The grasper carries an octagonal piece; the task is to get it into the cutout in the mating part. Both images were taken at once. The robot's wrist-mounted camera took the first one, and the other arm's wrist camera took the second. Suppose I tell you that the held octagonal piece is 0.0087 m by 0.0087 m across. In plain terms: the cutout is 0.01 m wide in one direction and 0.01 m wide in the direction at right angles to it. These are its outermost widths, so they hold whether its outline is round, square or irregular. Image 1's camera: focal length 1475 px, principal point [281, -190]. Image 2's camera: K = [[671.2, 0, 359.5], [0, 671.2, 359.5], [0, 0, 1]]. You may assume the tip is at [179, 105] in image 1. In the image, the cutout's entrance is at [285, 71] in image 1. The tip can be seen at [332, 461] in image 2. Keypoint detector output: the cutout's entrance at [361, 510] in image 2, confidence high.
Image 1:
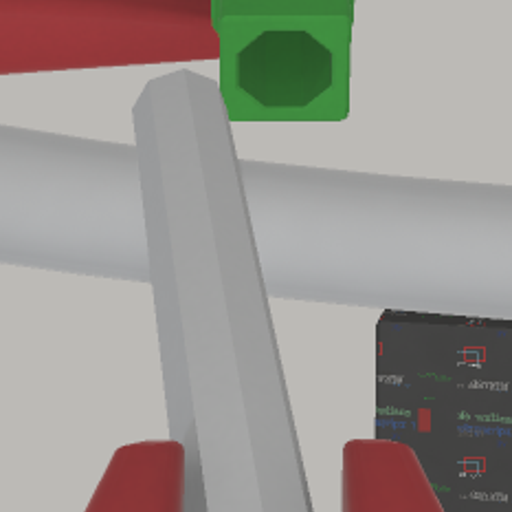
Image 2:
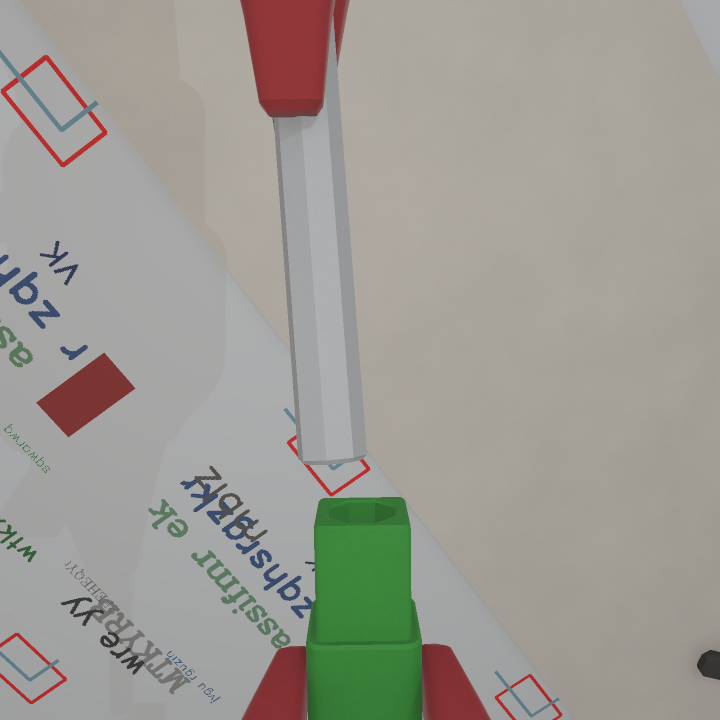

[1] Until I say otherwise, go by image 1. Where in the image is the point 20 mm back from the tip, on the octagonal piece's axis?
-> [201, 238]

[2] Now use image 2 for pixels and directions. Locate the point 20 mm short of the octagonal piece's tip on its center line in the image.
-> [321, 314]

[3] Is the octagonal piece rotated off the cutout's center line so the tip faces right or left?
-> Right

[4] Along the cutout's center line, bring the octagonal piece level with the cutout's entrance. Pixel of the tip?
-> [334, 536]

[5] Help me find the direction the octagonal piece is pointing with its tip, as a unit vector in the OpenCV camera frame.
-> [0.08, 1.00, -0.05]

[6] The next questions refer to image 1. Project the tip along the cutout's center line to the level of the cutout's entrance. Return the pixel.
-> [183, 42]

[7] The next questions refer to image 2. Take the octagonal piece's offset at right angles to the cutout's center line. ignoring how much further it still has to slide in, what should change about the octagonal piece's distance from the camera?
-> make it farther

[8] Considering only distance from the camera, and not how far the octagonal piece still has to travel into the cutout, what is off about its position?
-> It is too close to the camera

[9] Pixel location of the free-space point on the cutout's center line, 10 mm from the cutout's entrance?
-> [360, 446]

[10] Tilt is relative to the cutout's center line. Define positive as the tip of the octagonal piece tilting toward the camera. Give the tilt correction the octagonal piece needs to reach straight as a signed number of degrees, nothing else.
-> -9

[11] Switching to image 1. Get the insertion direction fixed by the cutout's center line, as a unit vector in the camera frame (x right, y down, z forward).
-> [-0.01, -0.46, 0.89]

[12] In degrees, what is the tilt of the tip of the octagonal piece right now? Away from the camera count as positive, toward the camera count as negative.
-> +4°

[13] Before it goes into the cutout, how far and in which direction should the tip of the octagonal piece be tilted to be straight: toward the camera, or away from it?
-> 4° toward the camera
